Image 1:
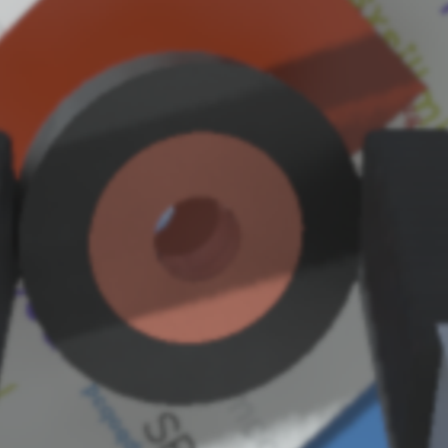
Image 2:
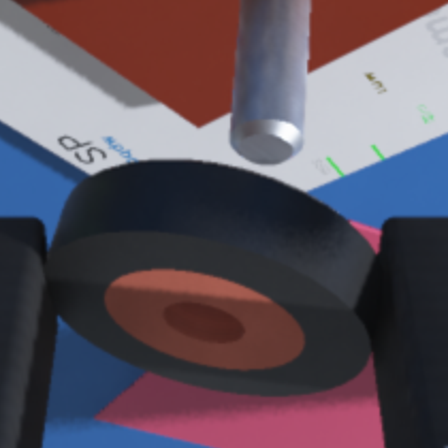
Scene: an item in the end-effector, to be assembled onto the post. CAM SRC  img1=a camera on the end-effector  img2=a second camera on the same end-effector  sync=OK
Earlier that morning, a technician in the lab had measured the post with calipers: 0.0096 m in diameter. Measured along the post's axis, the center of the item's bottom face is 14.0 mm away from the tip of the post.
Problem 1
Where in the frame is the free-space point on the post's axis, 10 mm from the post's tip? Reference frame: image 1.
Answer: (140, 226)
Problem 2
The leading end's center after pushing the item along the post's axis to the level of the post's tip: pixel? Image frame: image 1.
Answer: (171, 187)
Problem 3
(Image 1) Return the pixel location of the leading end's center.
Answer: (178, 216)
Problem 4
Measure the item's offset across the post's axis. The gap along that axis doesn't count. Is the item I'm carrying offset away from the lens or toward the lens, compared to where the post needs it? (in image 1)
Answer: It's offset toward the lens.
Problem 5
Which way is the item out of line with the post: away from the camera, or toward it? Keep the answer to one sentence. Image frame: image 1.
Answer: It is out of line toward the camera.
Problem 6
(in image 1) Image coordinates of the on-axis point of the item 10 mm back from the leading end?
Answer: (197, 239)
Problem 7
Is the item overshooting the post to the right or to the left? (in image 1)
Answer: right
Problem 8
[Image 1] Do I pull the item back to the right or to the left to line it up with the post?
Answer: left
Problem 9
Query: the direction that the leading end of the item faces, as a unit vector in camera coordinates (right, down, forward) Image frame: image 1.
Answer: [-0.23, -0.22, 0.95]
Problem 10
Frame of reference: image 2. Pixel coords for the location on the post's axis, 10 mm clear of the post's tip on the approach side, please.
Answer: (261, 217)
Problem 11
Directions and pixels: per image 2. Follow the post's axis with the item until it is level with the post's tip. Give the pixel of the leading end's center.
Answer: (229, 158)
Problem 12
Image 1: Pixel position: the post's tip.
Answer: (137, 204)
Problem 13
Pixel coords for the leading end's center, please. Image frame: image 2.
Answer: (222, 251)
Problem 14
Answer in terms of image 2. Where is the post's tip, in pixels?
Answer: (265, 149)
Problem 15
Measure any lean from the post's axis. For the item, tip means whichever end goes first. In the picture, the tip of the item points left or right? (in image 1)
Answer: left
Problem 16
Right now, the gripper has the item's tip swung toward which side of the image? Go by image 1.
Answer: Left
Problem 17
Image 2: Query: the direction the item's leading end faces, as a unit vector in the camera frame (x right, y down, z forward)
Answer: [0.23, -0.87, 0.43]
